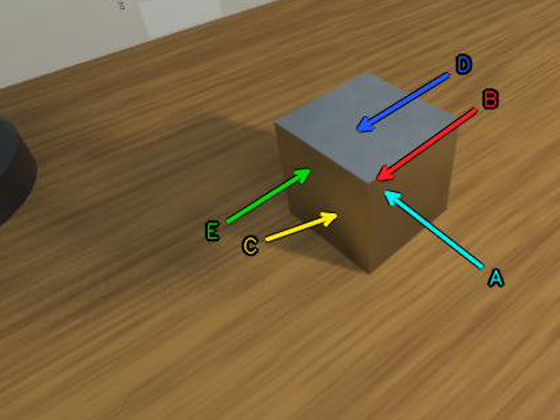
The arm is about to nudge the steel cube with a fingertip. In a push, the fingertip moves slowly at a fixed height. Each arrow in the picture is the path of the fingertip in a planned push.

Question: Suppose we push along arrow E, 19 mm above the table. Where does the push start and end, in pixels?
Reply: From (228, 221) to (307, 171)

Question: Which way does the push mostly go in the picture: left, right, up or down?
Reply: right

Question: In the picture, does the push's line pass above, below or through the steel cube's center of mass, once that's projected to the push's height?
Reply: Above it

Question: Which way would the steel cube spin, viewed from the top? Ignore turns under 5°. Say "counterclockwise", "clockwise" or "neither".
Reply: clockwise
